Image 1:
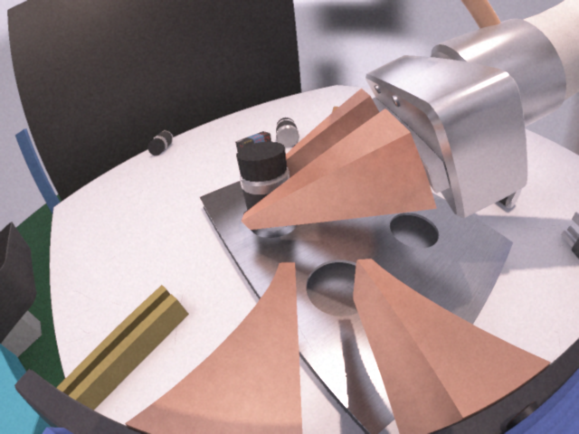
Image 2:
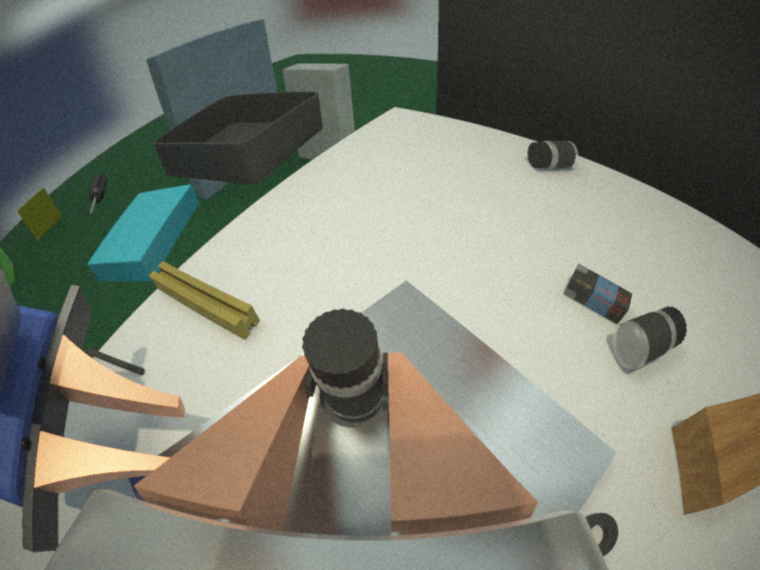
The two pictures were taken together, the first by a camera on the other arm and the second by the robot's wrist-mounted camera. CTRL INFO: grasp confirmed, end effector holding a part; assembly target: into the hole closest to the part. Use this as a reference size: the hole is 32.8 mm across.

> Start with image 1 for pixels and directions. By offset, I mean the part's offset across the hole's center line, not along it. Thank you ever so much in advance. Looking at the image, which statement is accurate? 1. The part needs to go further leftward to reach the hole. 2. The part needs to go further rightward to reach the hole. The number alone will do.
2
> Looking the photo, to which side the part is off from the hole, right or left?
Left
